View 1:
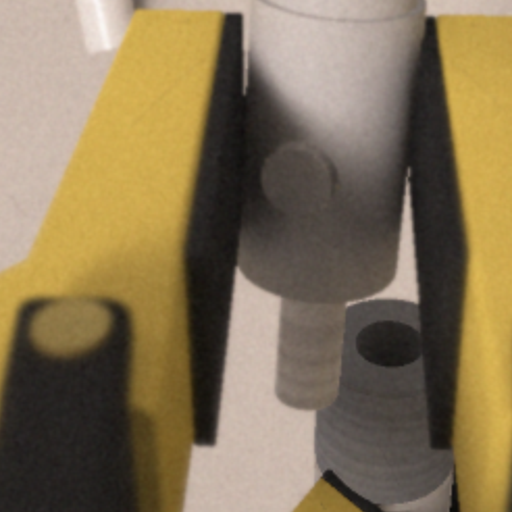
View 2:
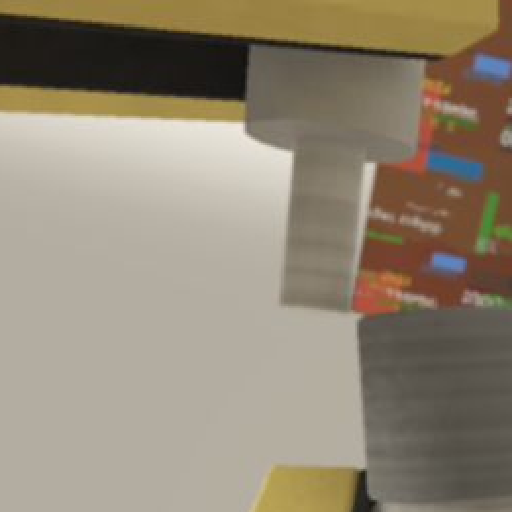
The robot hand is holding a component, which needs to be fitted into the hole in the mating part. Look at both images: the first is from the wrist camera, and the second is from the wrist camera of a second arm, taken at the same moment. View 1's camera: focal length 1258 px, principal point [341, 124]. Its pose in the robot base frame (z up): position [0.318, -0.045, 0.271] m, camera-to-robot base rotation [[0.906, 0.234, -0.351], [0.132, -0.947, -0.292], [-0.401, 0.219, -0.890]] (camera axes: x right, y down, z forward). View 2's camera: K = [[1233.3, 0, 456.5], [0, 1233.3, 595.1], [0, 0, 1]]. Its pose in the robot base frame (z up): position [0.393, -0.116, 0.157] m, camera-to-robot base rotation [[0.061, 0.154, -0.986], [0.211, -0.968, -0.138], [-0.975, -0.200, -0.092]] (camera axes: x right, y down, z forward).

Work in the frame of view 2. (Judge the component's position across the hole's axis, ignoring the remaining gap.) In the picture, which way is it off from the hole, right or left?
left

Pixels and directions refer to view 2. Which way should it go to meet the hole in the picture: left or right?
Right

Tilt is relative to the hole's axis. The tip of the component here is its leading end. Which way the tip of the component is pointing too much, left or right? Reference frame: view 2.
It points too much to the left.

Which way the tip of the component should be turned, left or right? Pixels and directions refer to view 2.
It should be turned to the right.

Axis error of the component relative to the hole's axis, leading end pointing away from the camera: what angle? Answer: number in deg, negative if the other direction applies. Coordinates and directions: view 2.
0

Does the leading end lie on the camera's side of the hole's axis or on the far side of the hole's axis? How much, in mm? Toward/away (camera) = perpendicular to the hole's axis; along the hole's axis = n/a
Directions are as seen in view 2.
4.3 mm to the far side

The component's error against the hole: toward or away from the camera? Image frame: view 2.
Away
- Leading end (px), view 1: [305, 392]
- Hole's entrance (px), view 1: [390, 343]
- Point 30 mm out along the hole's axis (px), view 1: [402, 105]
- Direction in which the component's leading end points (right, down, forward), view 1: [-0.08, 0.92, 0.38]
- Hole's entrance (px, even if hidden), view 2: [445, 313]
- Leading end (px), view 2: [314, 311]
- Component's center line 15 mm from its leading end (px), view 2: [330, 143]
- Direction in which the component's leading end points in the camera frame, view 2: [-0.11, 0.98, 0.14]
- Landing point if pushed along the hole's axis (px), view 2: [315, 323]
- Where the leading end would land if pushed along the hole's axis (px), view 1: [305, 400]

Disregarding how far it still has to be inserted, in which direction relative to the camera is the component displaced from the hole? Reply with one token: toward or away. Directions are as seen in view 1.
toward

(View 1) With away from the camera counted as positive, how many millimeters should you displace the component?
9.2 mm

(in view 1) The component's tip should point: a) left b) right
b
